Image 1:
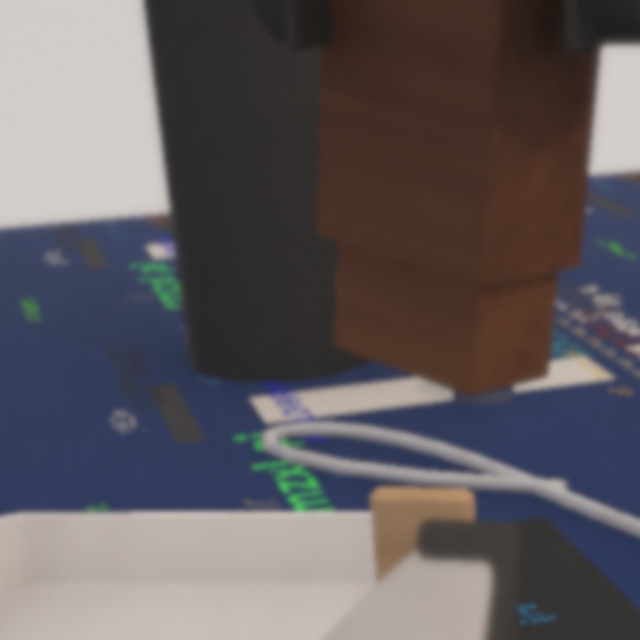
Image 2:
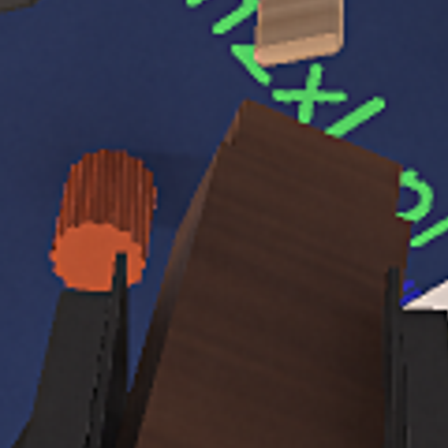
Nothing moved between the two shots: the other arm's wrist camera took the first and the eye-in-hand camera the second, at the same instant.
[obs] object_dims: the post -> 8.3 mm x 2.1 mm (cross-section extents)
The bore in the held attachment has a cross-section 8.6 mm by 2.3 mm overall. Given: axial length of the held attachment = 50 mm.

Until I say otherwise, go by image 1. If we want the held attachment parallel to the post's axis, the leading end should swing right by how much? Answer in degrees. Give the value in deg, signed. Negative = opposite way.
6
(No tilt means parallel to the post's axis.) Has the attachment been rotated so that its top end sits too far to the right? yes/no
yes
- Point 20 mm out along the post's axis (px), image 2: (292, 174)
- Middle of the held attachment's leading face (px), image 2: (305, 168)
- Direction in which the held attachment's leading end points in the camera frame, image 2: [0.11, -0.65, 0.76]
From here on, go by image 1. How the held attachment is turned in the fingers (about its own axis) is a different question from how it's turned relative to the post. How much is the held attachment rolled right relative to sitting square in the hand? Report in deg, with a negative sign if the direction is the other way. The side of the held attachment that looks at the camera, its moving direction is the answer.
-20
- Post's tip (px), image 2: (298, 52)
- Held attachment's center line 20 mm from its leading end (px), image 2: (275, 308)
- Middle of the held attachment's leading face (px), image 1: (440, 362)
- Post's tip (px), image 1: (421, 490)
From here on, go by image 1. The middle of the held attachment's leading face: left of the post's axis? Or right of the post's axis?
Right
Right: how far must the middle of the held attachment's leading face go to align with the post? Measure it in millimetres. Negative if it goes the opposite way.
-2
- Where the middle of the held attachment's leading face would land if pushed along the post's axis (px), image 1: (445, 459)
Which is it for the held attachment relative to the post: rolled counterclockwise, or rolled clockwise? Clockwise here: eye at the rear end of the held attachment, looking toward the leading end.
Clockwise
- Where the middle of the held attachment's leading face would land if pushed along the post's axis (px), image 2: (307, 120)
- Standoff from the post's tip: 8 mm
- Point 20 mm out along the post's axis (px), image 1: (407, 230)
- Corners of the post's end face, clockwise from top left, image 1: (378, 487), (467, 488), (465, 493), (375, 492)
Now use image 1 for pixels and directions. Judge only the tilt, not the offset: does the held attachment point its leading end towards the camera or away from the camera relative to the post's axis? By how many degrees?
1 degree away
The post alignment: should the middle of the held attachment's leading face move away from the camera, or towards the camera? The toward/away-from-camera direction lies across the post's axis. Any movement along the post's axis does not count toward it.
Towards
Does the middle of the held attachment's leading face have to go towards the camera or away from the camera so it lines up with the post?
Towards
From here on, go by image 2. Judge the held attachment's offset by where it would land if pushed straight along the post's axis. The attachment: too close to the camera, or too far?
Too far
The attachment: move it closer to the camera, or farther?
Closer
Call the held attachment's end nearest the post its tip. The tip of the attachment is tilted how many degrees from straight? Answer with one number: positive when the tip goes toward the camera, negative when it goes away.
+2°
